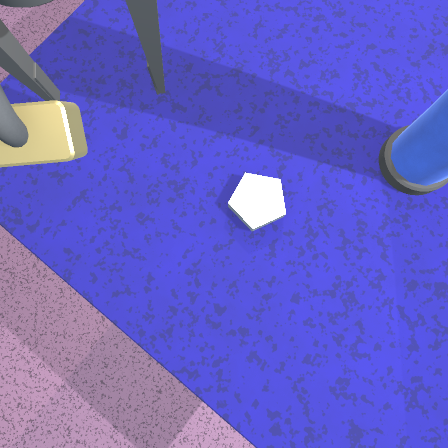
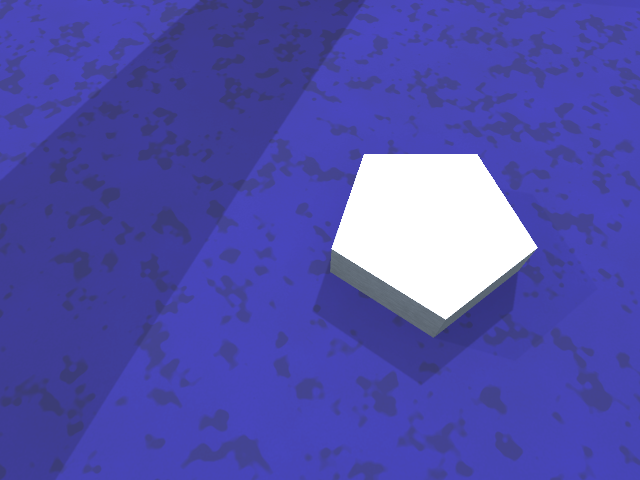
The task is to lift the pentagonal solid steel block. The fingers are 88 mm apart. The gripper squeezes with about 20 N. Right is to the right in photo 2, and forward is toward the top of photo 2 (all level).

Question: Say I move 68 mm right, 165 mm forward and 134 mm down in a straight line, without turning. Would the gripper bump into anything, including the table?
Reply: Yes.
